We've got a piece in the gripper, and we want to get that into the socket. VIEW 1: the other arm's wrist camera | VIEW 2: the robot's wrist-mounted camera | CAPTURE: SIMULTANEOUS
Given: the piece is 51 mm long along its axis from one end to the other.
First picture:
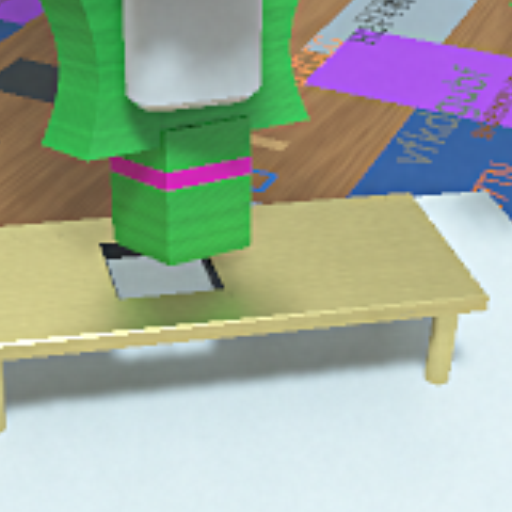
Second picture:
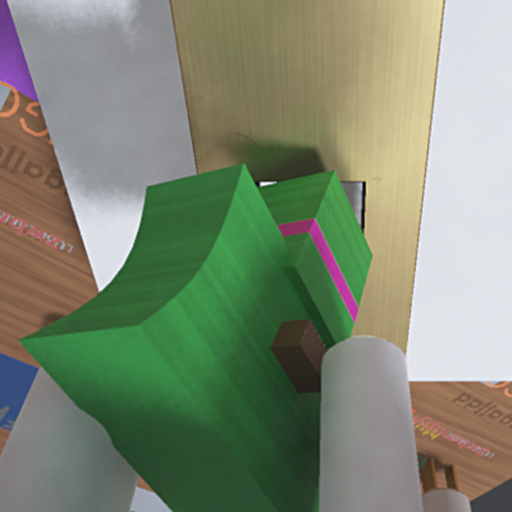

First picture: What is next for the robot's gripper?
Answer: Tilt the piece's tail end 3 degrees right and 13 degrees to the near side, pivoting on its tip. Roll it 22 degrees clockwise, as seen from its tail end. Shift the piece 0.40 cm left and 0.14 cm to the near side. Then guide it straight in.
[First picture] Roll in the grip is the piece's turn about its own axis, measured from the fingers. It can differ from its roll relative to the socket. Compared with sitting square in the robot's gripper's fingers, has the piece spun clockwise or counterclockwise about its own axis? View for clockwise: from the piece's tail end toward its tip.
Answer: Counterclockwise
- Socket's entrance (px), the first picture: [160, 265]
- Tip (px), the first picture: [182, 245]
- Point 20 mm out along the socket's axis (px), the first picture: [162, 173]
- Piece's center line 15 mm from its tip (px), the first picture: [180, 169]
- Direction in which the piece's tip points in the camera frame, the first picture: [0.03, 0.95, 0.32]
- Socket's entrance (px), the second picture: [311, 225]
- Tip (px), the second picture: [308, 220]
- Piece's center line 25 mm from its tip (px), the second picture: [264, 320]
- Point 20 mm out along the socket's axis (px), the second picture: [308, 300]
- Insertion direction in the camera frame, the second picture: [0.00, -0.59, 0.80]
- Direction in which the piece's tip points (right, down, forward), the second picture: [0.23, -0.58, 0.78]
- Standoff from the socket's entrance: 0.39 cm
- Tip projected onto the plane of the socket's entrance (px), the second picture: [308, 207]
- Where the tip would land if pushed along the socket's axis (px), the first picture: [181, 262]
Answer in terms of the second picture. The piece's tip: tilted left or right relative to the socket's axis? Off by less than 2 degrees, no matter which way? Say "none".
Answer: Right
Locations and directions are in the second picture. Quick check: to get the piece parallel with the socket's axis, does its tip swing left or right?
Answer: Left
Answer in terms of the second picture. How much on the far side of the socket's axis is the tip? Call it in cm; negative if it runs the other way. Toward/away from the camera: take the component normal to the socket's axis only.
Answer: -0.42
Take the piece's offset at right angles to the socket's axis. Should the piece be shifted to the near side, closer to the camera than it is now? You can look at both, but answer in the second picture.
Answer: No
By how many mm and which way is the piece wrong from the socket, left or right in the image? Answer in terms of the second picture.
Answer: 0.7 mm left
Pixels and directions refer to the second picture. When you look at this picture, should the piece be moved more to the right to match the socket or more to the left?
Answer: right
